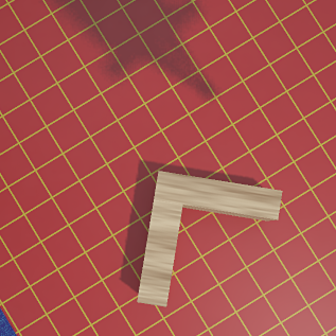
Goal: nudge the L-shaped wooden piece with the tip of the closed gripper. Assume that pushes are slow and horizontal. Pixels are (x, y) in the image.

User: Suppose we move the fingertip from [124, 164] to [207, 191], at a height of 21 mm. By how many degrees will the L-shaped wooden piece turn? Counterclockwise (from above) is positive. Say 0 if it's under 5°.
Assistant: -31
